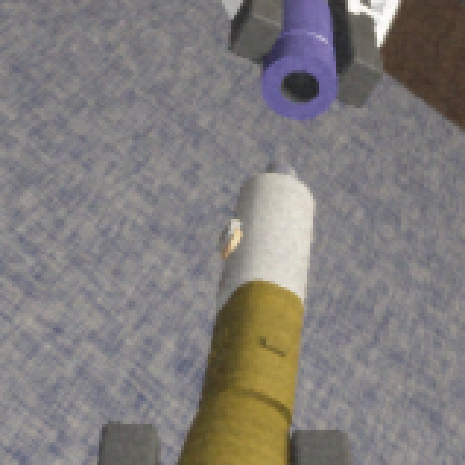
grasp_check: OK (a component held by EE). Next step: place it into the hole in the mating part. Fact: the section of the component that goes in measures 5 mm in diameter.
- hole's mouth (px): [299, 87]
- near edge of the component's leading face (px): [279, 160]
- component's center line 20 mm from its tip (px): [264, 278]
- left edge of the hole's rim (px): [280, 87]
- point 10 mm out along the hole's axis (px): [300, 124]
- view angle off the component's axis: 42.4°
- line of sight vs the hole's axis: 32.3°
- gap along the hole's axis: 13.2 mm
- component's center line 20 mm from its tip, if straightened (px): [279, 270]
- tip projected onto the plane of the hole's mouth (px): [280, 122]
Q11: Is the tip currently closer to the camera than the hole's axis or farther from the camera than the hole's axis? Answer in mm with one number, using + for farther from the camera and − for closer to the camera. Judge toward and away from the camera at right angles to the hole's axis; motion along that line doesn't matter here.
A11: 6.5
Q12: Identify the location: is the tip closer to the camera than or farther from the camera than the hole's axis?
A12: farther
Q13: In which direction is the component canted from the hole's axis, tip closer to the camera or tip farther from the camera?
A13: closer
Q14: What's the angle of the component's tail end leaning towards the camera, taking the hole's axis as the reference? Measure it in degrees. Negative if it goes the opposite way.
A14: -4.6
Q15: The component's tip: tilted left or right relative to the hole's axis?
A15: right
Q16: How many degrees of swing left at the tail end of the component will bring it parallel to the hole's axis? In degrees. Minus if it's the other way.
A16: -5.7
